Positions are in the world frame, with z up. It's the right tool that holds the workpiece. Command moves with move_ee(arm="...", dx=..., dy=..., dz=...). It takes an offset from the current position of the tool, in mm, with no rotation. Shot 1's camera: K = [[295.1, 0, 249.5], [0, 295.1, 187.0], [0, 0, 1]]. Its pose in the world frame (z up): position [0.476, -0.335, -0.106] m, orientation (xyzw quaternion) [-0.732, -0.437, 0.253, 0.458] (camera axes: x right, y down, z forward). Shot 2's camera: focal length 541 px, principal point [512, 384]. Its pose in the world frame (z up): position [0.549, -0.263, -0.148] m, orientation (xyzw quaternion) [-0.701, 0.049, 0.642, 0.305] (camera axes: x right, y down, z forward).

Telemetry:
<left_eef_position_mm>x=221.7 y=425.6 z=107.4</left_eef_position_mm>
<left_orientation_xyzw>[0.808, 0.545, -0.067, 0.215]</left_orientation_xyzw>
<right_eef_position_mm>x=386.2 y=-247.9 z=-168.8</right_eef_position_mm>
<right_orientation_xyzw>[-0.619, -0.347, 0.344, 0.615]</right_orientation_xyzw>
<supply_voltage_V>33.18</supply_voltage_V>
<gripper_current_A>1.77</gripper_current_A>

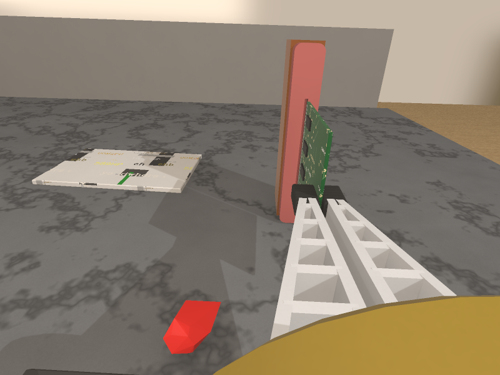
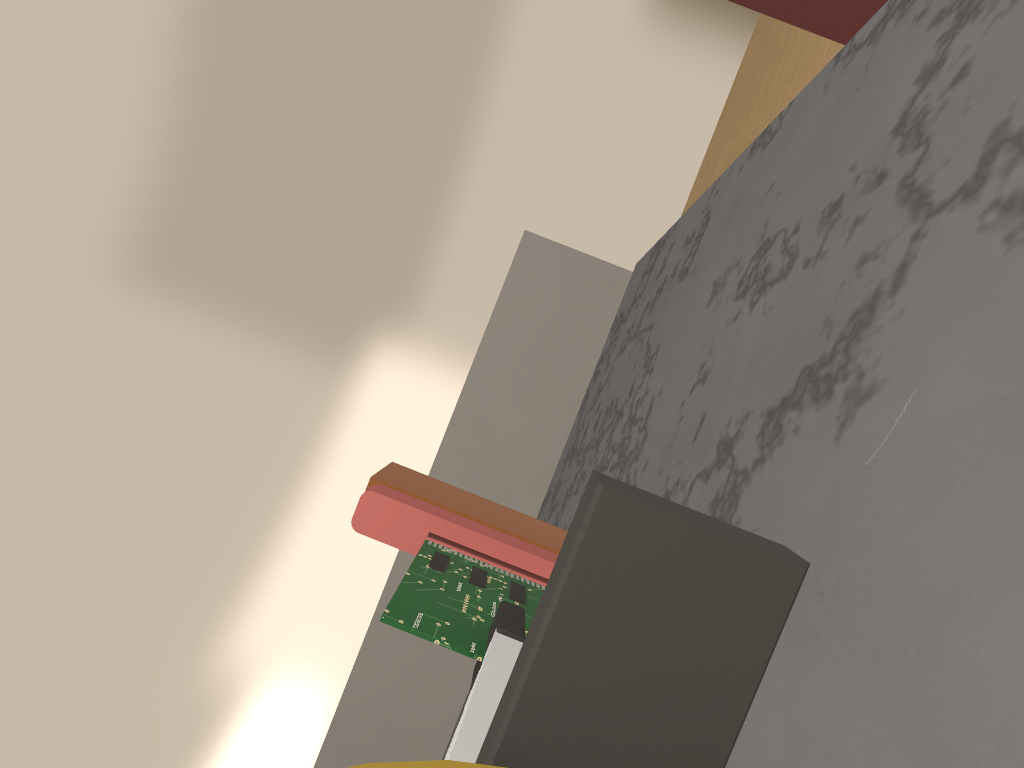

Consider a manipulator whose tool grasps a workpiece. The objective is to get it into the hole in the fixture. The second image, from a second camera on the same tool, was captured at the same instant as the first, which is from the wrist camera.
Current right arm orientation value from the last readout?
[-0.619, -0.347, 0.344, 0.615]

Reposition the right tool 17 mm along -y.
move_ee(arm="right", dx=0.0, dy=-17.0, dz=0.0)
